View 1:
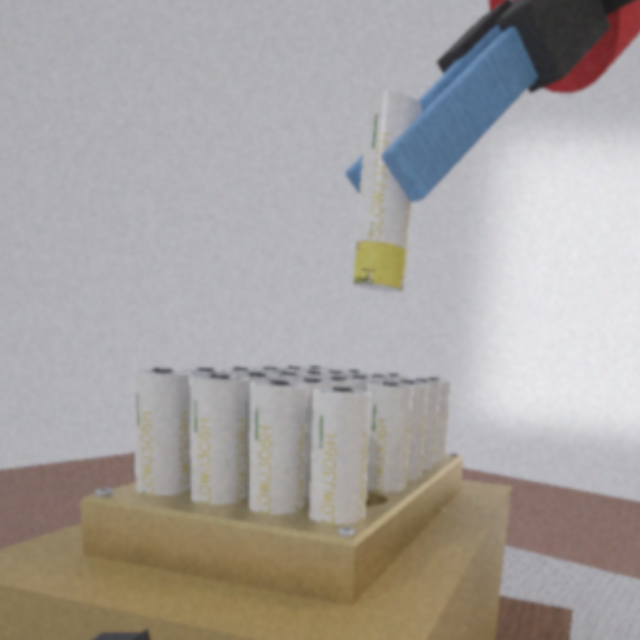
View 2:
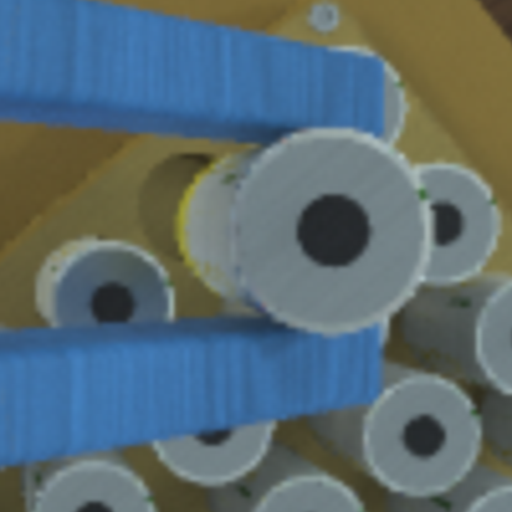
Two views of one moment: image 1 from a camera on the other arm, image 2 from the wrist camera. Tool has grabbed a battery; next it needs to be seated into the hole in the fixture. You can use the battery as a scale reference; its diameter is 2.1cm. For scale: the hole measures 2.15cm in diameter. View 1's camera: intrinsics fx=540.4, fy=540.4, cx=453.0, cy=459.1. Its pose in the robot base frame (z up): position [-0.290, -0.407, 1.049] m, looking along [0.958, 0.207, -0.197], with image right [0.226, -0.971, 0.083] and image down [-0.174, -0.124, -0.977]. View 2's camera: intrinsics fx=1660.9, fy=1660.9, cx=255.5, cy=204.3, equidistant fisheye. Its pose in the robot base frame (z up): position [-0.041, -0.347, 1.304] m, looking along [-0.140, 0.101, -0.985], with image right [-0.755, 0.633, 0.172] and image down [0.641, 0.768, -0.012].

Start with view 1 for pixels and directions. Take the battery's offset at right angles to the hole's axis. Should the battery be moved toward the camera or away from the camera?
toward the camera

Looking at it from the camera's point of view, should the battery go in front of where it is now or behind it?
front

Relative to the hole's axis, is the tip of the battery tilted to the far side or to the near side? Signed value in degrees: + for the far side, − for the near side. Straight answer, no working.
-2

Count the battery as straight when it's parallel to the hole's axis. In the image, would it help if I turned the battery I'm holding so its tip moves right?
Yes

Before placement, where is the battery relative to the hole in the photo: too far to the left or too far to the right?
It's too far to the right.

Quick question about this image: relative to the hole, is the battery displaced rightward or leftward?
It's displaced rightward.

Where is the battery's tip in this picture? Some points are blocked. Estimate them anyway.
[378, 287]

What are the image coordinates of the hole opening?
[363, 498]

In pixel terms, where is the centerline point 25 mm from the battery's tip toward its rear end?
[384, 224]

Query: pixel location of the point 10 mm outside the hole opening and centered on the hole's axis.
[364, 476]

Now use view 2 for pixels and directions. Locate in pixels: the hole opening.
[192, 207]

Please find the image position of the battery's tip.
[249, 226]

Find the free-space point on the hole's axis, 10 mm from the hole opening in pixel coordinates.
[199, 206]

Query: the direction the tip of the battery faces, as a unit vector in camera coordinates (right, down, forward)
[-0.12, 0.01, 0.99]

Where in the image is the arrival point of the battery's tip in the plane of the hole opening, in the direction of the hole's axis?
[173, 226]

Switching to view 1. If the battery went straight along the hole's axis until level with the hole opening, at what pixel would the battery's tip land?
[367, 495]
